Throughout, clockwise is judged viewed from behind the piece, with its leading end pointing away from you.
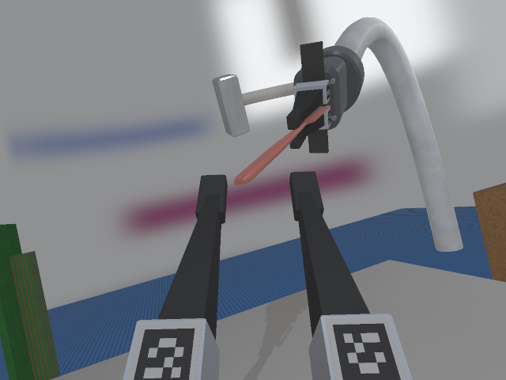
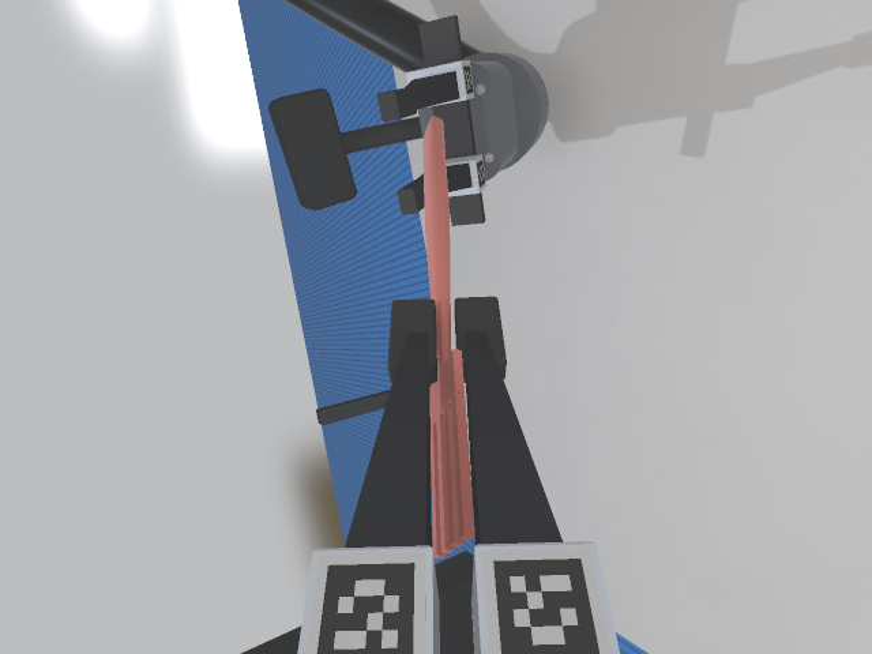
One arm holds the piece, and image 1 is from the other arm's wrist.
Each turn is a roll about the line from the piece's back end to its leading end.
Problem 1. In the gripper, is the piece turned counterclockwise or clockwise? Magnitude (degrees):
Clockwise, 18.8°
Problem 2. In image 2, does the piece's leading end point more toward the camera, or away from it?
Away
